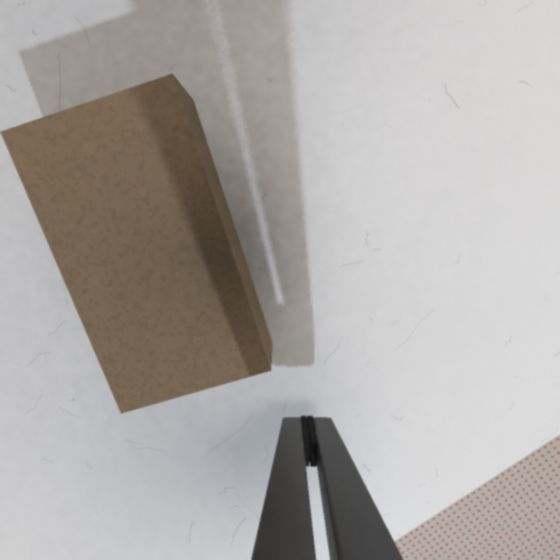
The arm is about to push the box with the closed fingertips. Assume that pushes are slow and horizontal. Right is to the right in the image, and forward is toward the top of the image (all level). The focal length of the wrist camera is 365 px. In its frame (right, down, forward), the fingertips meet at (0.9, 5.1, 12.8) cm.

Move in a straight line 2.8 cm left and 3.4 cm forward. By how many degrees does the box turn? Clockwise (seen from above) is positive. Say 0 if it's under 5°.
0

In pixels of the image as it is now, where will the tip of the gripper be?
(224, 335)

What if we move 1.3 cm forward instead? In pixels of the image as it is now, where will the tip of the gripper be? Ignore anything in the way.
(307, 393)

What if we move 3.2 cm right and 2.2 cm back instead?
(393, 480)

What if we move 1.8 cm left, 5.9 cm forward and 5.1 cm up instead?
(234, 296)

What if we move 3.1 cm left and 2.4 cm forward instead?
(214, 362)

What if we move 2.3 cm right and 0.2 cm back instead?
(372, 430)

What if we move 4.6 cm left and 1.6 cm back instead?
(176, 466)

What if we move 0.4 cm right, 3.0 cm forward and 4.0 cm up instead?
(340, 408)
